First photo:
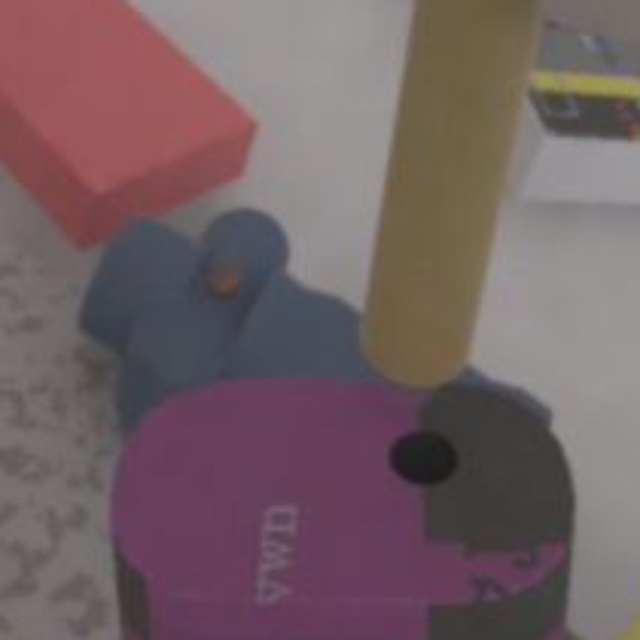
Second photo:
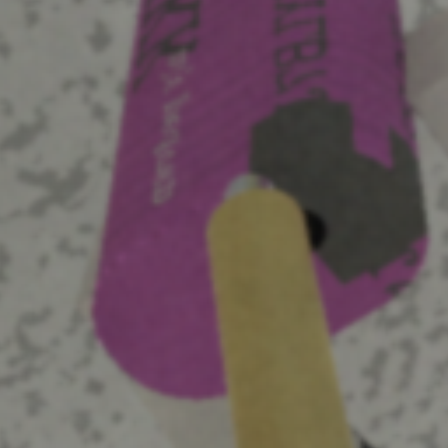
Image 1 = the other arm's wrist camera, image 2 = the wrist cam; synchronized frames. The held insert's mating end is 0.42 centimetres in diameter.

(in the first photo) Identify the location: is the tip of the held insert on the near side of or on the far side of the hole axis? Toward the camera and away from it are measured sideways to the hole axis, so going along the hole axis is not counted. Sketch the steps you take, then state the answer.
The first photo: tip at [406, 386], hole at [423, 457]
The second photo: tip at [249, 194], hole at [299, 232]
Let g be the gap along the axis, d the offset away from the first photo's camera, and s the offset to the right in the first photo
s ≈ -1.3 mm
In the first photo it looks 4.6 mm out along the axis: 0.68 g + 0.73 d + 0.01 s = 4.6
In the second photo it looks -3.2 mm out along the axis: 0.63 g - 0.66 d - 0.4 s = -3.2
Solving: g = 0.4 mm, d = 6.0 mm
Answer: Far side
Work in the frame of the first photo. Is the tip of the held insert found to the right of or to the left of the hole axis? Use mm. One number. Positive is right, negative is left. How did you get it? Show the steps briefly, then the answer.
Tip at [406, 386], hole at [423, 457]
Gap along the axis ≈ 0.4 mm
Pushed straight in, it lands at [406, 390]
Its miss has a component of 18.9 px left
Scale that way ≈ 14.27 px/mm
Offset = 18.9 / 14.27 = 1.3 mm
Answer: -1.3
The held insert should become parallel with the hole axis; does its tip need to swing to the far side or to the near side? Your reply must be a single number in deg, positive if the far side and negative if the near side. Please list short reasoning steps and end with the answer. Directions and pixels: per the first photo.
If it were straight, the held insert would be seen about 45° from end-on
It's seen about 42° from end-on
Its back end leans 45 - 42 = 3° to the near side, so its tip points to the far side
Answer: -3
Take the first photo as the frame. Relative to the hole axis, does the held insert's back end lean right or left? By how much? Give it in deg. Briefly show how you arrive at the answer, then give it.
Tip at [406, 386]
30 mm back along its center line: [470, 48]
If it were straight, that would be at [414, 26]
The difference has a component of 55.9 px right
At about 15.94 px/mm, that's 55.9 / 15.94 = 3.5 mm
Its back end leans asin(3.5 / 30) = 7° that way, so its tip points left
Answer: Right, 7 degrees
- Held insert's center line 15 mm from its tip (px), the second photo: [271, 320]
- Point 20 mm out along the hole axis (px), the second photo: [302, 414]
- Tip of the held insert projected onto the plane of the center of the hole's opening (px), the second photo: [249, 190]
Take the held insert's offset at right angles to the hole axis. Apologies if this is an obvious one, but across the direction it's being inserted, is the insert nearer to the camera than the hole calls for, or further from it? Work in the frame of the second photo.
nearer
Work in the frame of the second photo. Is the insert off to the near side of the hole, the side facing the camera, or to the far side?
near
